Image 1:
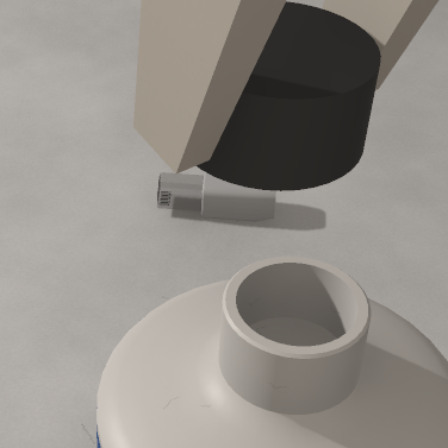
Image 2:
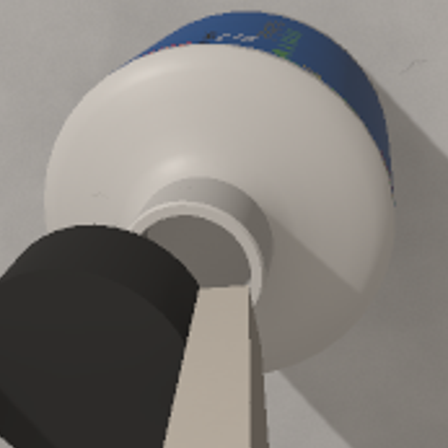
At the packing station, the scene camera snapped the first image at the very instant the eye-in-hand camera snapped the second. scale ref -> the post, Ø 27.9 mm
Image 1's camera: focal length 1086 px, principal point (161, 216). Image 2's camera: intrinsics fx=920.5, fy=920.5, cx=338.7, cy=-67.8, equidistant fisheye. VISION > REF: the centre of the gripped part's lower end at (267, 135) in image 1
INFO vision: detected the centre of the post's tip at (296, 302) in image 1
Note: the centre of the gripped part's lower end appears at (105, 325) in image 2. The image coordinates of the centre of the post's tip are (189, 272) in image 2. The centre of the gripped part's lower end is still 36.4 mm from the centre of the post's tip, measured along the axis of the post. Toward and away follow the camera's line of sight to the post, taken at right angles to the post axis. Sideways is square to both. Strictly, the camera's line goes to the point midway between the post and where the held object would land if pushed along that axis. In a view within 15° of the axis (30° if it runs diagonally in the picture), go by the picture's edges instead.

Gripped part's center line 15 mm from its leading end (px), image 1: (277, 57)
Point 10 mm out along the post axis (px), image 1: (301, 262)
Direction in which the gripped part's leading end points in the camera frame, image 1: [-0.05, 0.79, 0.61]
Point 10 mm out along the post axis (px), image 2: (179, 294)
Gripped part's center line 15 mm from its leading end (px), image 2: (80, 372)
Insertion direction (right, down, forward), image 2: [0.03, -0.03, 1.00]
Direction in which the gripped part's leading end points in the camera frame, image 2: [-0.01, -0.03, 1.00]
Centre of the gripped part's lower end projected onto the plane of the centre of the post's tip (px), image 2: (158, 239)
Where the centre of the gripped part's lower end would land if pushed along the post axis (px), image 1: (253, 293)
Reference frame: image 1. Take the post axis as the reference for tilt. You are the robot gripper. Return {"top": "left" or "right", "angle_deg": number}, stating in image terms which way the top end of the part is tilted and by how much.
{"top": "right", "angle_deg": 2}
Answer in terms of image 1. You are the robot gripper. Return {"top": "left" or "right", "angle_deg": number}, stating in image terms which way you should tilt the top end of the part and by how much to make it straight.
{"top": "left", "angle_deg": 2}
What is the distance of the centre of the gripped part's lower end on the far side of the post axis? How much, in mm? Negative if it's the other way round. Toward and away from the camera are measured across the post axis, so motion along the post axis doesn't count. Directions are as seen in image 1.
1.2
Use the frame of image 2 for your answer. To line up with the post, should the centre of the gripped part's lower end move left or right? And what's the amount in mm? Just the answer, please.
Right, 7.9 mm
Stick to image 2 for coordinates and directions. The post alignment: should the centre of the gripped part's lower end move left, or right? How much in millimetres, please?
Right, 7.9 mm
